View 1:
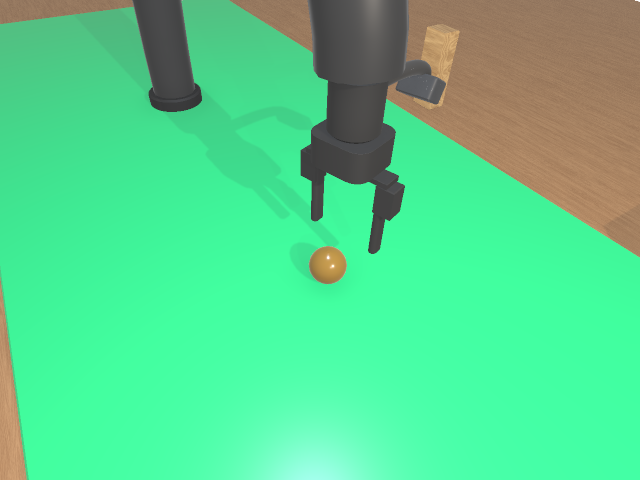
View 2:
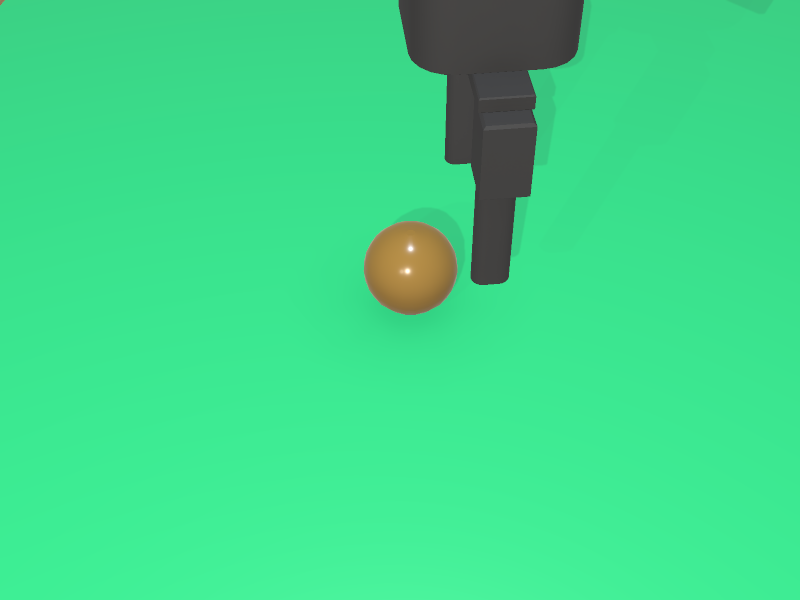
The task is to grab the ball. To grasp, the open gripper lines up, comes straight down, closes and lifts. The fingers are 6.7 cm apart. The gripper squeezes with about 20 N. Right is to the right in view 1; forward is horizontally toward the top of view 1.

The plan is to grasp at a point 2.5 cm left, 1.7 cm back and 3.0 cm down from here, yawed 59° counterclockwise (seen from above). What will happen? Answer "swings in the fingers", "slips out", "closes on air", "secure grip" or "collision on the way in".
secure grip
